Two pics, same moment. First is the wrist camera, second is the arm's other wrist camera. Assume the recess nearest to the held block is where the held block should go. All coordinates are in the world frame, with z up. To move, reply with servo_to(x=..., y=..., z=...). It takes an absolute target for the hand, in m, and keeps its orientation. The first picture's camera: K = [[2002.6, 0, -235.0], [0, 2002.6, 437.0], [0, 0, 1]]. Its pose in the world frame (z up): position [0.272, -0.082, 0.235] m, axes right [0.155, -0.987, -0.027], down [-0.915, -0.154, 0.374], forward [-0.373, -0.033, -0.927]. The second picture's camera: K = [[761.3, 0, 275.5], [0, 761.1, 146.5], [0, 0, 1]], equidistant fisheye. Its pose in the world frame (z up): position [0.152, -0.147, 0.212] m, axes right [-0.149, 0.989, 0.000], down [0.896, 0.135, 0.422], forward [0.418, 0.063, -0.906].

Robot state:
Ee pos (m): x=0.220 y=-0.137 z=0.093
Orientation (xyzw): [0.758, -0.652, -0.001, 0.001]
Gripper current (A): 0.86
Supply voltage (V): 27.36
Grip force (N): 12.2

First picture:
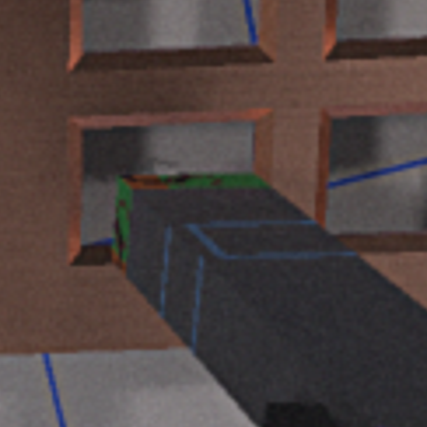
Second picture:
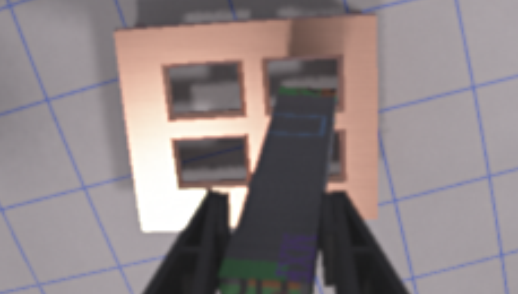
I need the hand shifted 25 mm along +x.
servo_to(x=0.245, y=-0.137, z=0.093)
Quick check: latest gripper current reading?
0.86 A
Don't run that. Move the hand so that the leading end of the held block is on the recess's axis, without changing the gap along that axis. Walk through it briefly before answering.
Now at x=0.220 y=-0.137 z=0.093
Move by x=0.000 y=-0.001 z=0.000
x: 0.220 + 0.000 = 0.220
y: -0.137 - 0.001 = -0.138
z: 0.093 + 0.000 = 0.093
Answer: servo_to(x=0.220, y=-0.138, z=0.093)
